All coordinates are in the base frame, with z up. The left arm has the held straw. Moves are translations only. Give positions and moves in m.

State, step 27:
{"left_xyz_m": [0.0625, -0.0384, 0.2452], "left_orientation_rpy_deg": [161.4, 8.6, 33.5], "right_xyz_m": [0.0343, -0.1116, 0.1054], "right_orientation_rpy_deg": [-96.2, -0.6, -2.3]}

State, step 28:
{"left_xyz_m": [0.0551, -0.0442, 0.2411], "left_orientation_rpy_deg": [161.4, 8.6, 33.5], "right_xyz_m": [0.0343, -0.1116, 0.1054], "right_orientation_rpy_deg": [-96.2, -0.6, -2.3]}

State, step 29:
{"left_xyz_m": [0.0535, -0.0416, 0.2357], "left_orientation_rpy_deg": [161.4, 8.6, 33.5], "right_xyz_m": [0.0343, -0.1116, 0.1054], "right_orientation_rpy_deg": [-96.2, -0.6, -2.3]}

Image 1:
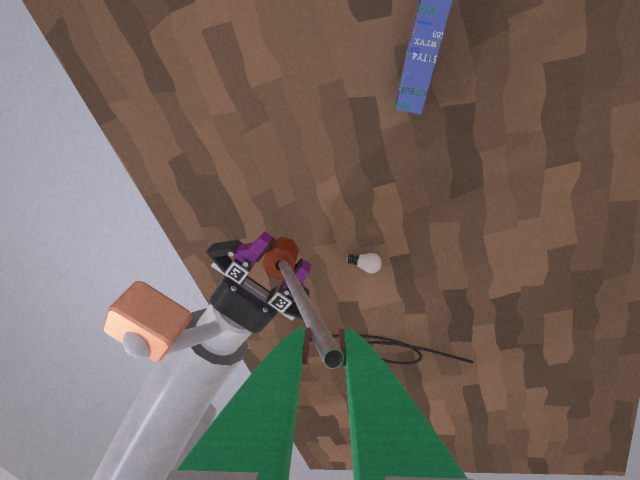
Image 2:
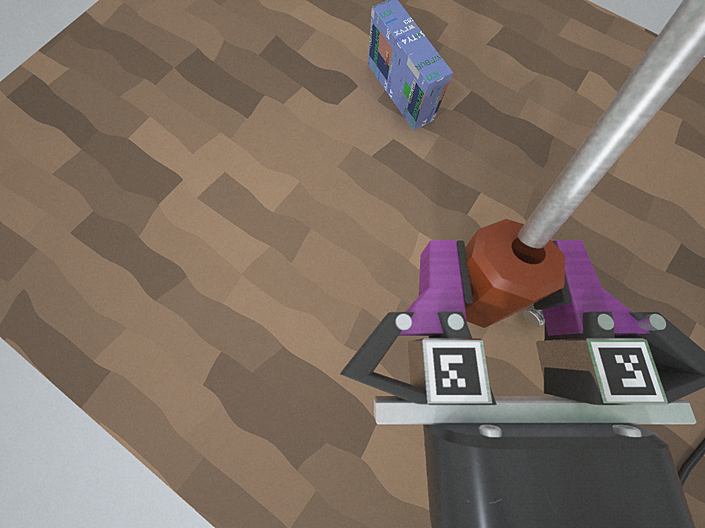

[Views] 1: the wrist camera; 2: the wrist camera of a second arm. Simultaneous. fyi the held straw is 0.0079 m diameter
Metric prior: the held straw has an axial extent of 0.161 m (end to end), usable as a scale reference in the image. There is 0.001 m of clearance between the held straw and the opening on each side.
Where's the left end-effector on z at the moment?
0.2357

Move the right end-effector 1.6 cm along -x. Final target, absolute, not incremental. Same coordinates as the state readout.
[0.0183, -0.1116, 0.1054]

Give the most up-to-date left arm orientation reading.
[161.4, 8.6, 33.5]
